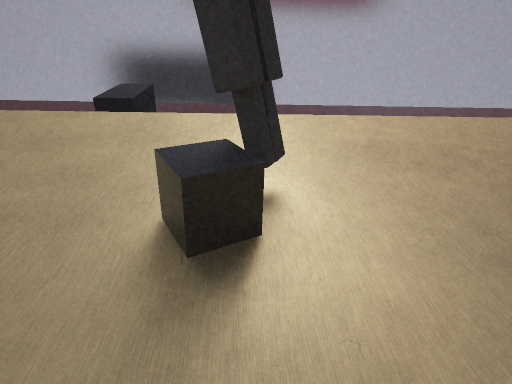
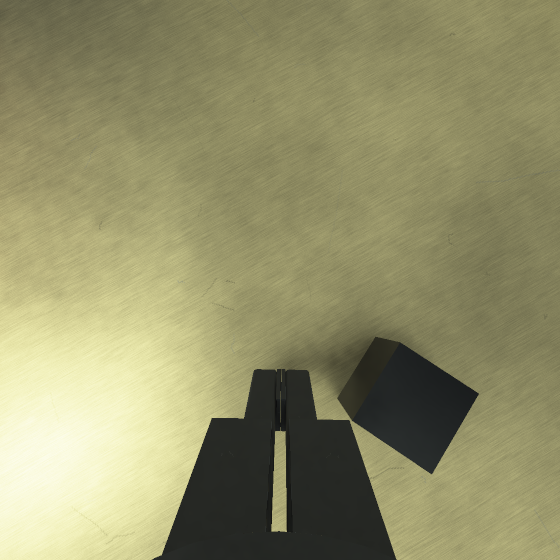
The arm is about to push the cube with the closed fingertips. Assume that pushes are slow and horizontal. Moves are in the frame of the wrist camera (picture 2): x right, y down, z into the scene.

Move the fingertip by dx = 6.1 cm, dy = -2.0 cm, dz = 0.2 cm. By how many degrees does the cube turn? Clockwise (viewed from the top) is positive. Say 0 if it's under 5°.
27
